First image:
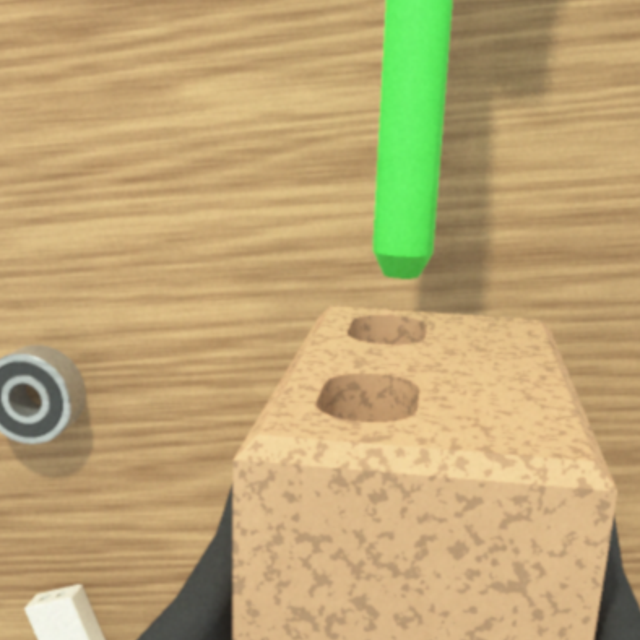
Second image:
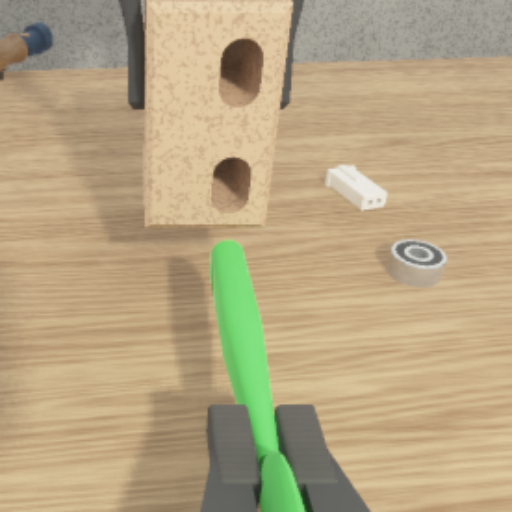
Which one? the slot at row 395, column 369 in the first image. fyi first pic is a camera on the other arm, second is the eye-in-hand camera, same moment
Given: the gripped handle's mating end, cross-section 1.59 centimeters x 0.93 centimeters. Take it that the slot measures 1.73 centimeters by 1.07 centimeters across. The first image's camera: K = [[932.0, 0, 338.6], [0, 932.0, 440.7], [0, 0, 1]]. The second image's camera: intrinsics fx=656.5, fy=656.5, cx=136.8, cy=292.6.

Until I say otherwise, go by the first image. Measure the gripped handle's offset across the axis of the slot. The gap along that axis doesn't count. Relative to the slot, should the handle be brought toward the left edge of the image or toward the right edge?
It should be brought toward the left edge.
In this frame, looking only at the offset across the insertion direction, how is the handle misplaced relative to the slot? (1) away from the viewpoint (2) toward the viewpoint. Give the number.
1
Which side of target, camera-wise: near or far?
Far.
